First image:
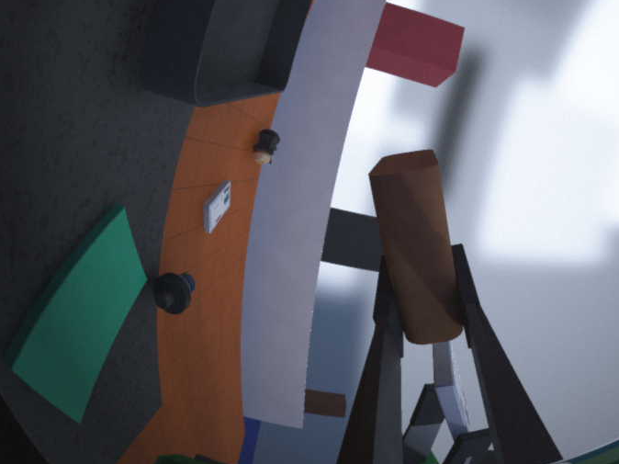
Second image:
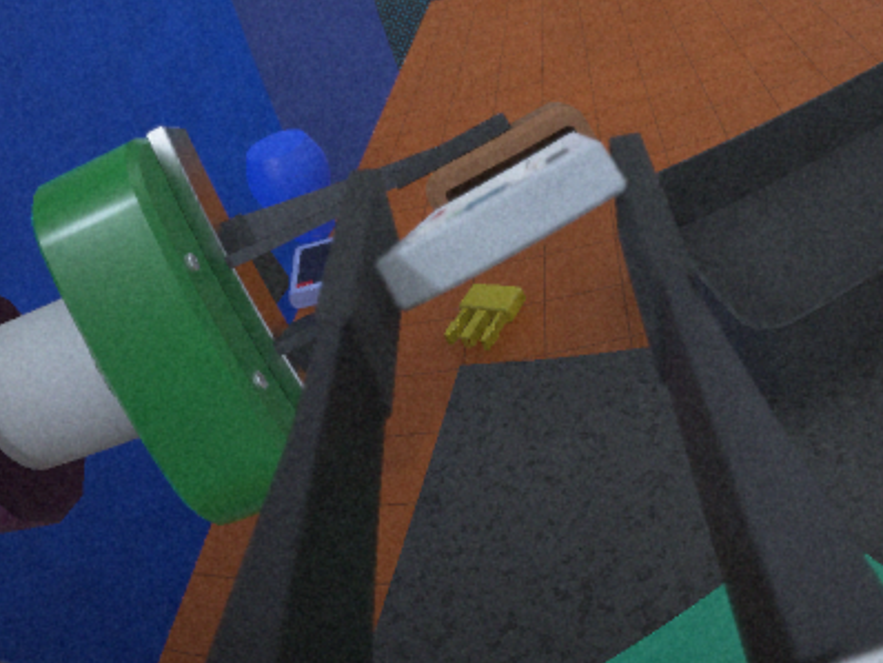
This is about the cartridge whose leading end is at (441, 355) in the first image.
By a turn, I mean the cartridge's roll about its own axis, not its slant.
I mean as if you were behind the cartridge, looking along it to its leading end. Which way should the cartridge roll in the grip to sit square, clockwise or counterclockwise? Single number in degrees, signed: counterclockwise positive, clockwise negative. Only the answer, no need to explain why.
-22.5

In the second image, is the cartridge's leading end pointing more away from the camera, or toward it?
away
